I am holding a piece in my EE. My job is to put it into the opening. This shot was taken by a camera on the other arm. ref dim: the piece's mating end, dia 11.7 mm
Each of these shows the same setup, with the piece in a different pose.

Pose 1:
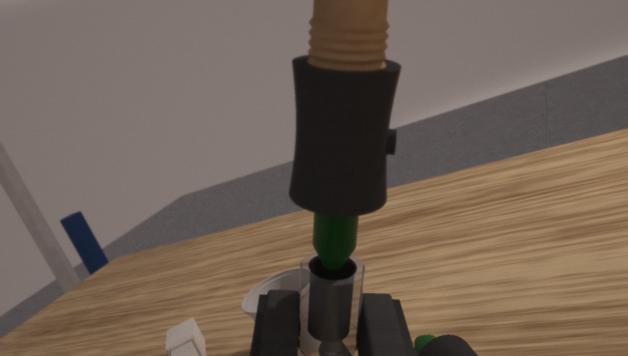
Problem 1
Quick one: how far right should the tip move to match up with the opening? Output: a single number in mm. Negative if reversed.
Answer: 0
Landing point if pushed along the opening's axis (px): (332, 266)

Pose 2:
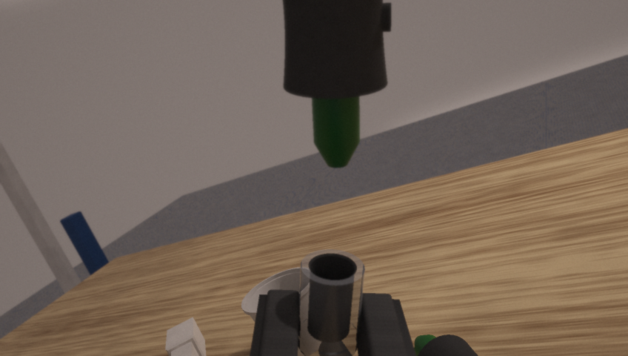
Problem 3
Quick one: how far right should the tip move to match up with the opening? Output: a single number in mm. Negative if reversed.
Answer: +1
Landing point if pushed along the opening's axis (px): (331, 256)

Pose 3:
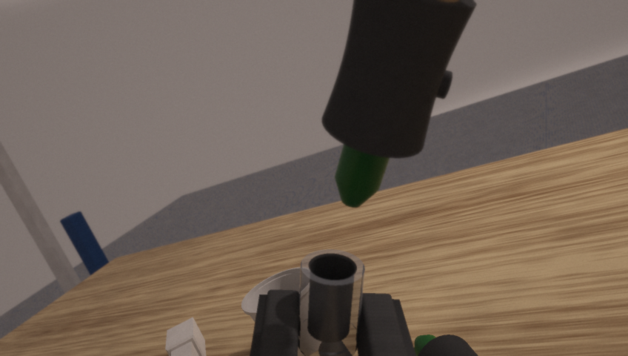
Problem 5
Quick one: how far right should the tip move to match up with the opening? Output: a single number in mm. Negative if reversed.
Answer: -4
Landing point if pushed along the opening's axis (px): (346, 263)

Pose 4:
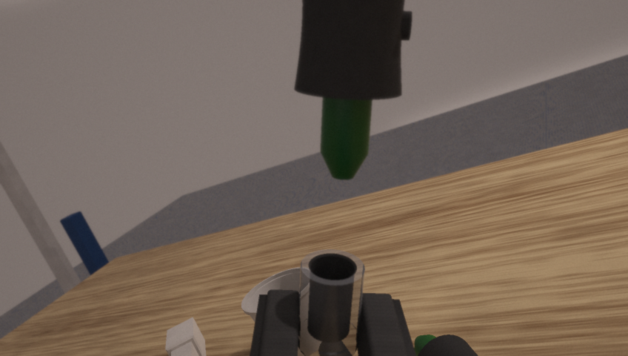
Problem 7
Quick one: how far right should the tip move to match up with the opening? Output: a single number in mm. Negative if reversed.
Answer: -1
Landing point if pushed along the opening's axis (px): (335, 270)

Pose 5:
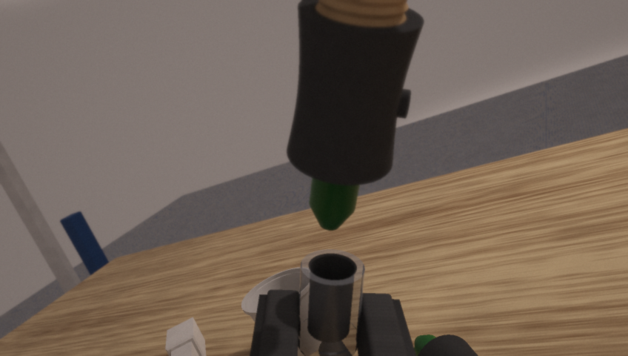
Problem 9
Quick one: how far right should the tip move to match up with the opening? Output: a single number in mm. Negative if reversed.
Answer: +2
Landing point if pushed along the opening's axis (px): (326, 269)

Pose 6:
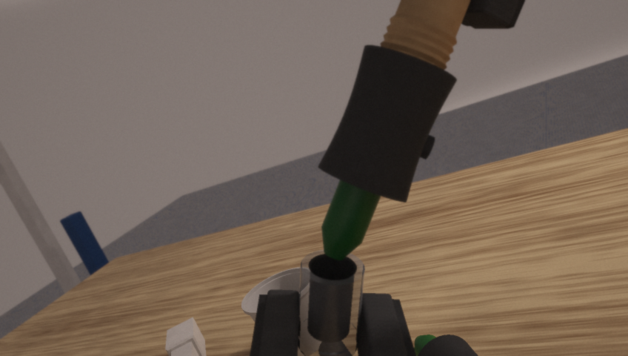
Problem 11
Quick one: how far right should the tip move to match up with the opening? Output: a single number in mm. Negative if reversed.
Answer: 0
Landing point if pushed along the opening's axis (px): (332, 266)

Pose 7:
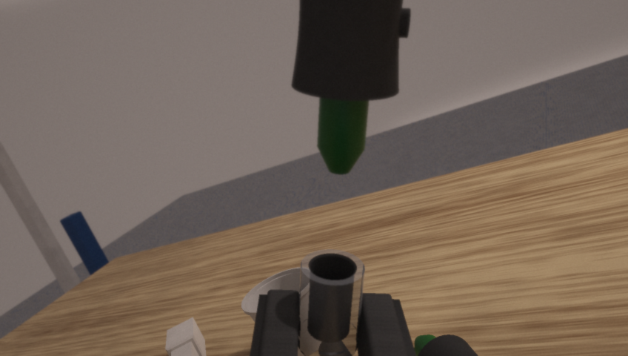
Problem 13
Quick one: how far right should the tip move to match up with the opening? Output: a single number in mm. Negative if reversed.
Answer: 0
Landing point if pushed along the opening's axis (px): (332, 266)

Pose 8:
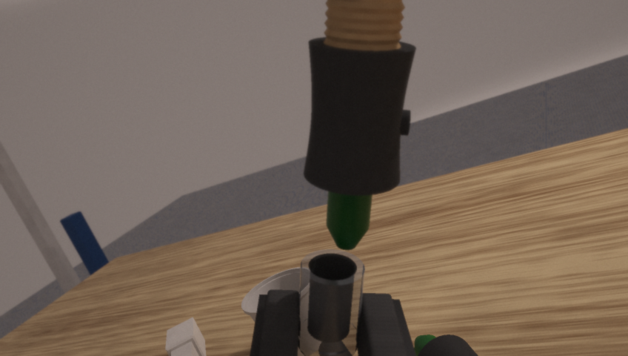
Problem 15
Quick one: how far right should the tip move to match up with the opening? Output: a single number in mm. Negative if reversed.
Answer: -3
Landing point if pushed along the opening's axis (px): (344, 258)
